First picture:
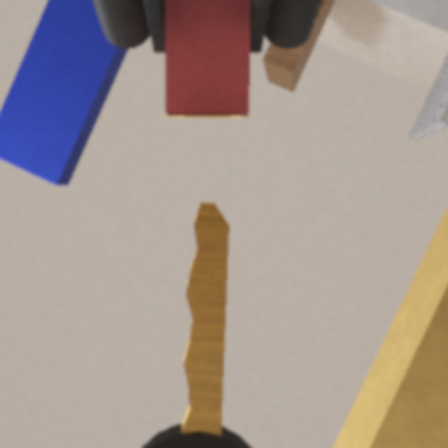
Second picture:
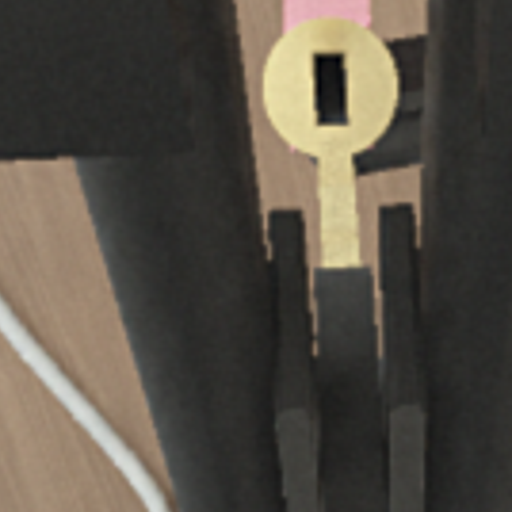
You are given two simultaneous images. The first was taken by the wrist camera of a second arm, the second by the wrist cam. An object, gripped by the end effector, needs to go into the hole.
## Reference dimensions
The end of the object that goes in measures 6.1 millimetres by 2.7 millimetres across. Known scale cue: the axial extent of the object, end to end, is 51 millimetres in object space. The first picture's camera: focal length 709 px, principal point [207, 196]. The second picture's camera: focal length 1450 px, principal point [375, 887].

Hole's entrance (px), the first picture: [207, 116]
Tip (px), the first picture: [207, 202]
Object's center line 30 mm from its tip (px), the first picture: [199, 418]
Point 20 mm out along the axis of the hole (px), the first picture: [207, 264]
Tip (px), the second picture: [334, 151]
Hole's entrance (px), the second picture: [330, 89]
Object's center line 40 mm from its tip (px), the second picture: [350, 416]
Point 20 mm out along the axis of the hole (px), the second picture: [335, 202]
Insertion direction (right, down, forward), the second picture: [-0.04, -0.79, 0.61]
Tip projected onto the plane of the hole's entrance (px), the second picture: [331, 89]
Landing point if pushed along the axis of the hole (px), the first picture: [207, 116]
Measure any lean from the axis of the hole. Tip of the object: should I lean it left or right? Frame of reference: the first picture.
Left.
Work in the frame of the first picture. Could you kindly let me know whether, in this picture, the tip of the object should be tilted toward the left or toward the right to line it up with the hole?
The tip should be tilted toward the left.
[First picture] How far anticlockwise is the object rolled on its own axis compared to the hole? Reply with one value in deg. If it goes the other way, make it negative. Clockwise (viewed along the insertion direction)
0
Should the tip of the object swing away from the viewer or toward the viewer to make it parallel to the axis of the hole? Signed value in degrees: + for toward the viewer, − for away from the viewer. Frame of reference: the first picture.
0
